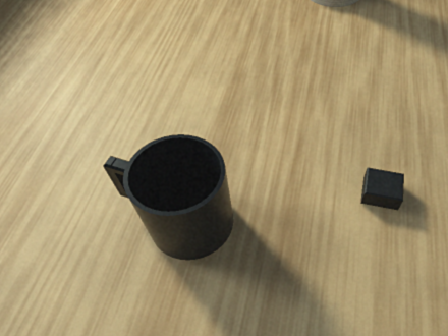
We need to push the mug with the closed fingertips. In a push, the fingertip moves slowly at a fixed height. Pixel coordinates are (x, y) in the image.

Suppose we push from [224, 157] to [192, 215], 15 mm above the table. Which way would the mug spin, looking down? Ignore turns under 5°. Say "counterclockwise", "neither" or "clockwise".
clockwise
